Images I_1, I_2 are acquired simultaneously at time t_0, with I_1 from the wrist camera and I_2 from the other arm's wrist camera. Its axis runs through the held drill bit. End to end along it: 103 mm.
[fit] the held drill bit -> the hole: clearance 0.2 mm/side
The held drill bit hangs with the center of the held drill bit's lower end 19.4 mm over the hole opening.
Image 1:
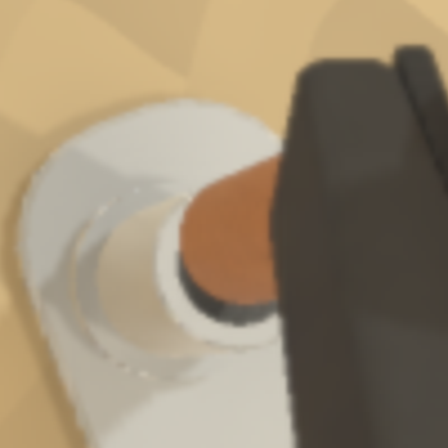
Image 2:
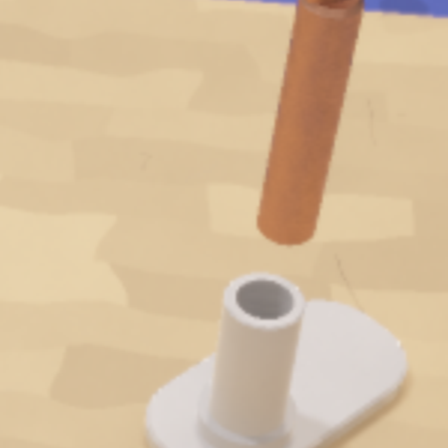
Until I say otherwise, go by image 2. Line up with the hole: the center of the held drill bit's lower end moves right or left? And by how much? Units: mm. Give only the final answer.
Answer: 1.5 mm left
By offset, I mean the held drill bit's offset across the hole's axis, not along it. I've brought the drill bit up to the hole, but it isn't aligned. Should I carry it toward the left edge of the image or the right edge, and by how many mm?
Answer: The left edge, 1.5 mm
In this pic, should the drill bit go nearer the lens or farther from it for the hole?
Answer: Farther
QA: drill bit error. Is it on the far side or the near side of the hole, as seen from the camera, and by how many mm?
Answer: Near side, 3.8 mm
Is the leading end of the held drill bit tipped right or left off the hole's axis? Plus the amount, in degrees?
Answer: 1.5° left
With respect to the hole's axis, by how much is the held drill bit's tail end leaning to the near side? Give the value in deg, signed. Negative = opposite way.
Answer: 1.6
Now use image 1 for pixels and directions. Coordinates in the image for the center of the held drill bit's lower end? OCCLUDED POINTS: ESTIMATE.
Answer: (241, 240)
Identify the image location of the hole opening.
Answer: (237, 265)
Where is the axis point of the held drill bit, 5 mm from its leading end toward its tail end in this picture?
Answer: (253, 236)
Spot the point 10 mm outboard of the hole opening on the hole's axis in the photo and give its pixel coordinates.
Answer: (265, 258)
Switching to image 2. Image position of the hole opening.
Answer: (264, 299)
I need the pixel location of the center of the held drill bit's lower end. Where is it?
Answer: (285, 229)
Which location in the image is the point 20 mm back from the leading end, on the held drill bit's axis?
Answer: (304, 134)
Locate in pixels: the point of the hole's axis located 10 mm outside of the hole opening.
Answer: (271, 255)
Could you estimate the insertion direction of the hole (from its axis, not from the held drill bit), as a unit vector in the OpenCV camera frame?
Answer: [-0.07, 0.72, 0.69]
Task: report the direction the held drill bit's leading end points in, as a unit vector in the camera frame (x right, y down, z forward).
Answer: [-0.09, 0.70, 0.71]
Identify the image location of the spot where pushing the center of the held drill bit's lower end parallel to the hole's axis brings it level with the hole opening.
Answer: (270, 315)
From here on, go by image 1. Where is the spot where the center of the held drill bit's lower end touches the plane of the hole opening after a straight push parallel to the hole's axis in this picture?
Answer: (188, 255)
